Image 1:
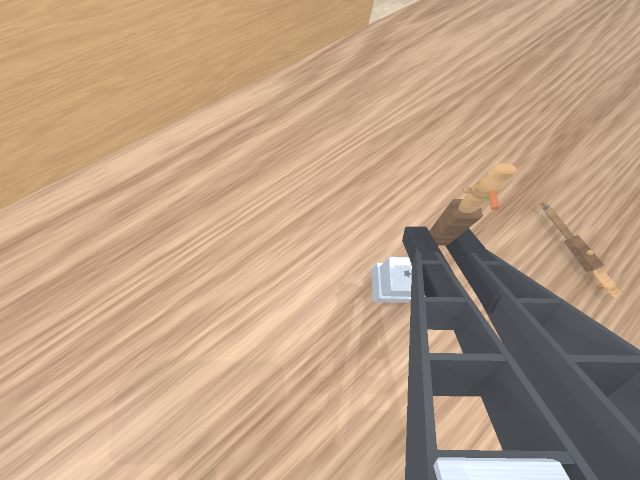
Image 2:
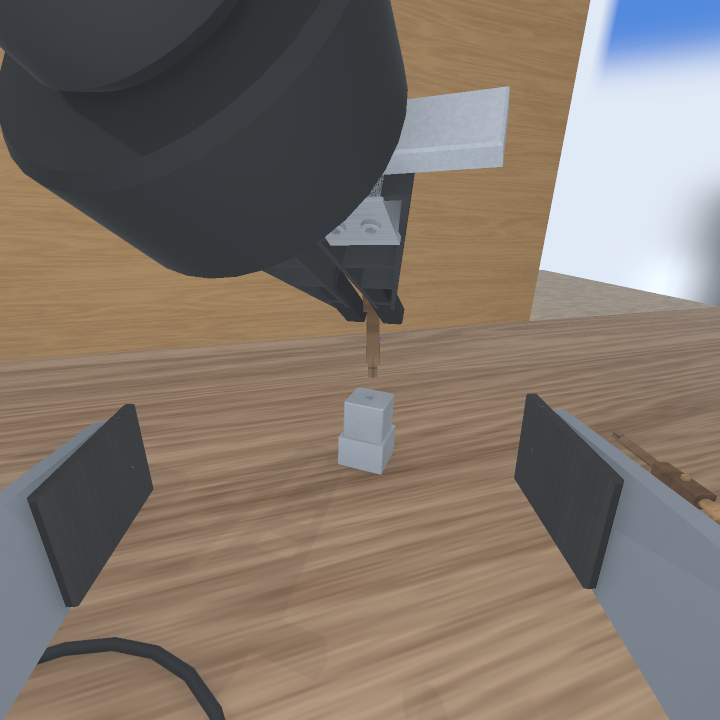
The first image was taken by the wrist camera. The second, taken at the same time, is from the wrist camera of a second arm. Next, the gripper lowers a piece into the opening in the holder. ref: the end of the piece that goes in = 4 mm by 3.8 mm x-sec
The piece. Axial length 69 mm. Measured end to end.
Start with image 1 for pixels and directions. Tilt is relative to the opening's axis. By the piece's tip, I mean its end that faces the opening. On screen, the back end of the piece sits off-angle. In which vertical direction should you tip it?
Down

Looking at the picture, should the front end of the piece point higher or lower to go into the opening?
higher

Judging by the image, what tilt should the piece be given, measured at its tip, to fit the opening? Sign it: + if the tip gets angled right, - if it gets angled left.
-4.0°

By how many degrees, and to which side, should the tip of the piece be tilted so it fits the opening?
4.0° to the left

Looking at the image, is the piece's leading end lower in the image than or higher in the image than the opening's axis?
higher

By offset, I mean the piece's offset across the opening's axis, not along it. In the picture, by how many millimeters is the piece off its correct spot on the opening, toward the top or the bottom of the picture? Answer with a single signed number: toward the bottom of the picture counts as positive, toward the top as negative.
-2.8 mm

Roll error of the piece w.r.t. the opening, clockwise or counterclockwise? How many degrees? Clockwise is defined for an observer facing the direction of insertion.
Hard to tell from this view: somewhere between 13.0° clockwise and 16.0° counterclockwise. A closer look or another angle would help.
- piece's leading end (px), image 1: (413, 263)
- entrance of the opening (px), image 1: (407, 273)
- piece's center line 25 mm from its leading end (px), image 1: (434, 241)
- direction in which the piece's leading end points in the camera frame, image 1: [-0.01, 0.41, 0.91]
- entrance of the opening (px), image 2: (369, 397)
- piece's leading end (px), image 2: (372, 376)
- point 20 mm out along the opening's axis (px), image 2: (372, 353)
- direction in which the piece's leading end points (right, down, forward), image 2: [0.01, 0.96, 0.28]
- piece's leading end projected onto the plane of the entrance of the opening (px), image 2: (371, 395)
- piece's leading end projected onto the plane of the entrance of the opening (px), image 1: (406, 268)

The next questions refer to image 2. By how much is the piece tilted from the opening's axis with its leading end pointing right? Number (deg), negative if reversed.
+2.9

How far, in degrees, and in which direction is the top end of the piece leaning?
2.9° to the left
